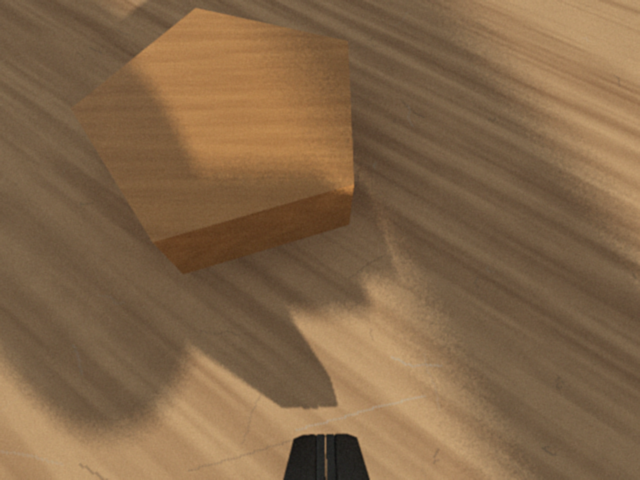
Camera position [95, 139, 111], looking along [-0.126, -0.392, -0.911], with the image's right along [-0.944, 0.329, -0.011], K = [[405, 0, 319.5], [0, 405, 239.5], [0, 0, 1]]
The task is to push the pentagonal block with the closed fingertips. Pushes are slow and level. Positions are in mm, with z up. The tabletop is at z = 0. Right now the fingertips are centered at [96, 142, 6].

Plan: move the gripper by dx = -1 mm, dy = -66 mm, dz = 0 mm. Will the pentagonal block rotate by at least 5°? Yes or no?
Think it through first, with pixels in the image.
The push goes from [325, 438] to [254, 203].
In the image, it goes mostly up.
The center of mass is at [233, 133]. Projected to the push's height, it's at [237, 145].
The push's line passes through the center of mass.
Pushing up, through the center of mass, slides it with almost no turn.
Answer: No
